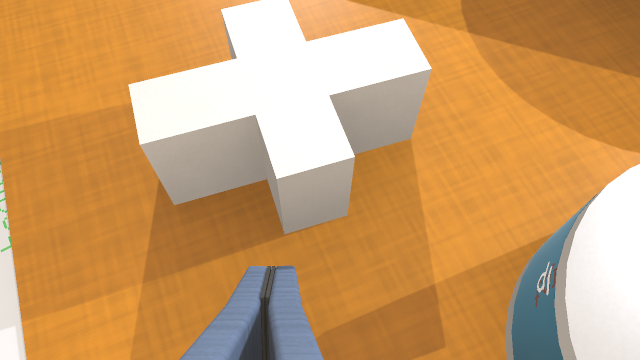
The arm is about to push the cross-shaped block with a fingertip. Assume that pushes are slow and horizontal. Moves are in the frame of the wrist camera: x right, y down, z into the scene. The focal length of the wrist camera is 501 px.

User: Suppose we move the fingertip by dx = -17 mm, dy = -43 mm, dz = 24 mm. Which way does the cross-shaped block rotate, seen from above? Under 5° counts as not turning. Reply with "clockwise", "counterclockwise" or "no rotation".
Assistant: clockwise

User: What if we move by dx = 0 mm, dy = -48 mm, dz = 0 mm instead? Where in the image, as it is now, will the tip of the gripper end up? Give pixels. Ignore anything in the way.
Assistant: [272, 106]

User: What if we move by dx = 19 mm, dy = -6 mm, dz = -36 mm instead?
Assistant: [368, 333]

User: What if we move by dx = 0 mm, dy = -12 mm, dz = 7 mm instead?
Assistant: [275, 258]
